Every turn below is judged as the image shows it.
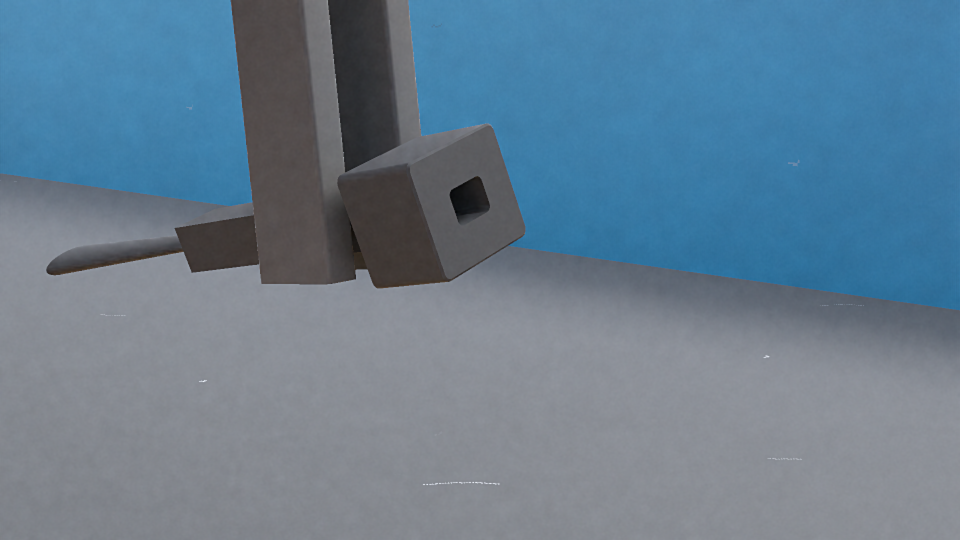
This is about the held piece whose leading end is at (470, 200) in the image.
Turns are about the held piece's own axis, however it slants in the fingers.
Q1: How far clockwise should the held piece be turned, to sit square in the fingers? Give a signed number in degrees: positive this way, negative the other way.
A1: 15

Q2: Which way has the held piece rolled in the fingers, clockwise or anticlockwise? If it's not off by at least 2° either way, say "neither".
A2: anticlockwise
